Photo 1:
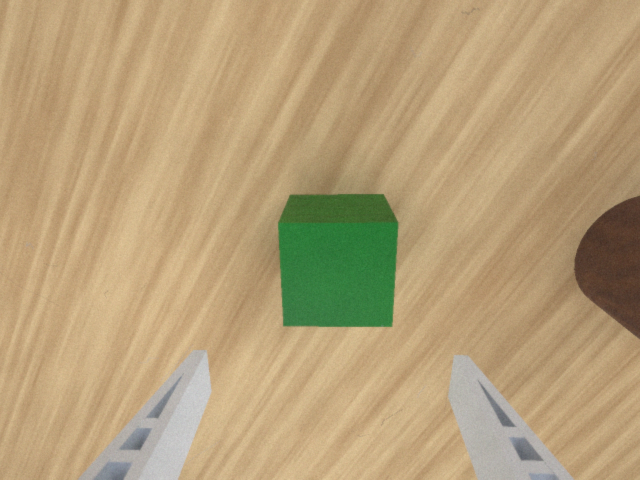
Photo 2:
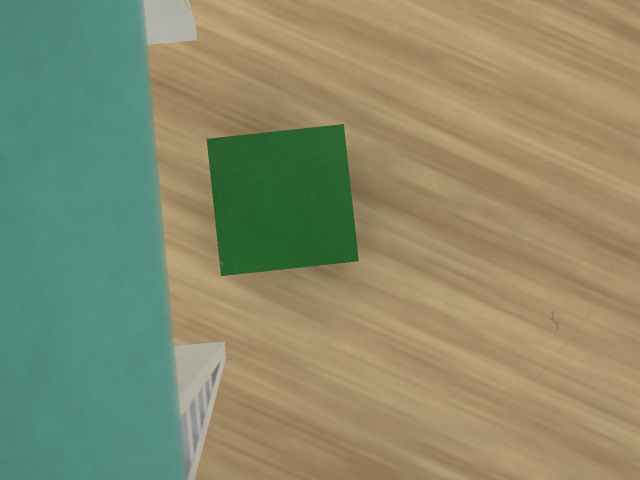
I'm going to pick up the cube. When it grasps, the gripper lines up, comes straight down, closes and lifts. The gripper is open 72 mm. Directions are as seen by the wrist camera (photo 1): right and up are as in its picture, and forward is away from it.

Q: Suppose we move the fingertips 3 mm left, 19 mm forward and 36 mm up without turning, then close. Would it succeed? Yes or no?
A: Yes

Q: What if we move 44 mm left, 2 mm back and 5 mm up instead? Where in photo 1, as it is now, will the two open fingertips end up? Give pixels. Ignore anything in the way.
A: [59, 355] and [302, 360]

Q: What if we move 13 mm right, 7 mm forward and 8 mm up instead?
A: [255, 338] and [483, 342]

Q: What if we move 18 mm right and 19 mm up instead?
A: [267, 306] and [510, 310]

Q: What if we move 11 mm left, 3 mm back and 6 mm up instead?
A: [167, 353] and [414, 358]

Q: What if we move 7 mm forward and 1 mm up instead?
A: [215, 362] and [443, 366]

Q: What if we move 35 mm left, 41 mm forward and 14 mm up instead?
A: [151, 301] and [329, 304]

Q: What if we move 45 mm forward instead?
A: [239, 335] and [414, 338]
